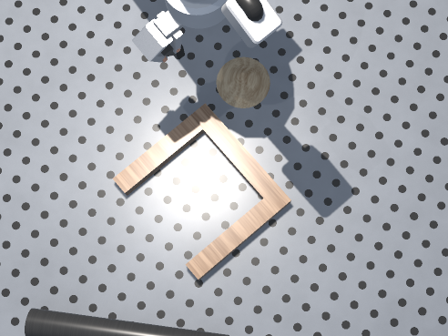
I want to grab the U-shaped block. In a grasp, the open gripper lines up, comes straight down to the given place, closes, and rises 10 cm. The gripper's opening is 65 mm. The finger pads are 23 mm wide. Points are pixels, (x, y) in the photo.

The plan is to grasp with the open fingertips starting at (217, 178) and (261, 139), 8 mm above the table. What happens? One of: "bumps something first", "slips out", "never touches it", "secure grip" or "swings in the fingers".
secure grip
